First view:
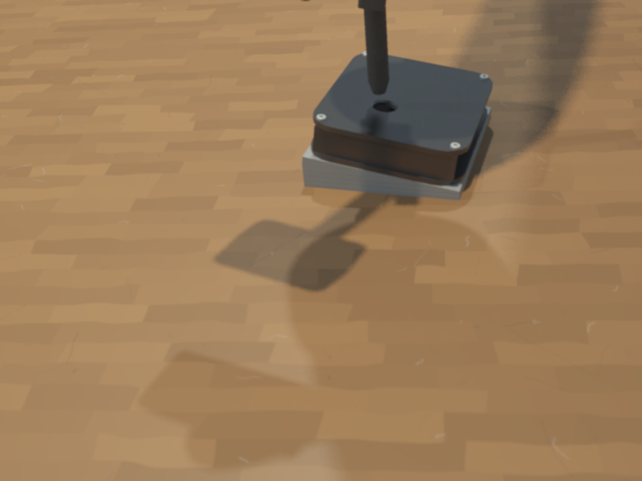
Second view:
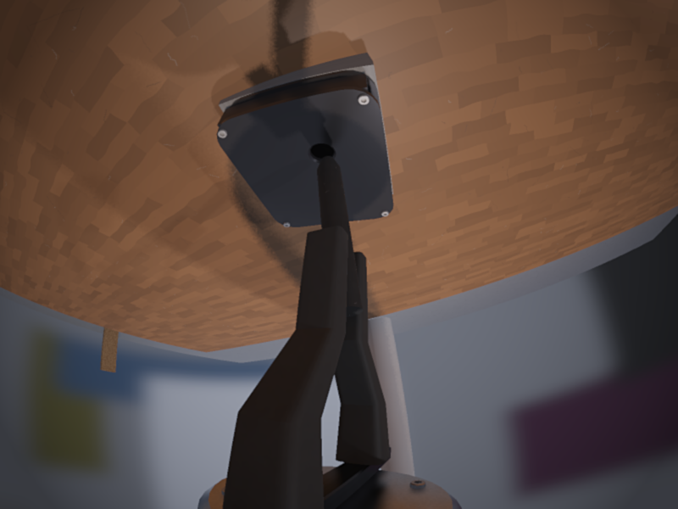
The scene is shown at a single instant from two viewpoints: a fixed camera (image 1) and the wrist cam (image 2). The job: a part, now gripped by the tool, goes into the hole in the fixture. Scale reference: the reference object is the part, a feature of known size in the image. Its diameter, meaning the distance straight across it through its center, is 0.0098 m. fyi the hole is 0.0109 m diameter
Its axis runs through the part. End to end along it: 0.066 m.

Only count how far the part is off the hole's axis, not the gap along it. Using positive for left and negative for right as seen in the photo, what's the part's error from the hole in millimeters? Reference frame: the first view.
+3.2 mm
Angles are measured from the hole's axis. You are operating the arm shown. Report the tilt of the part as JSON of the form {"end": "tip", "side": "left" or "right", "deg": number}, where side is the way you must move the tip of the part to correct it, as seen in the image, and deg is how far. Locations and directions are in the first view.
{"end": "tip", "side": "left", "deg": 9}
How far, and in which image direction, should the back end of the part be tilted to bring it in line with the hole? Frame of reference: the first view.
9° to the right
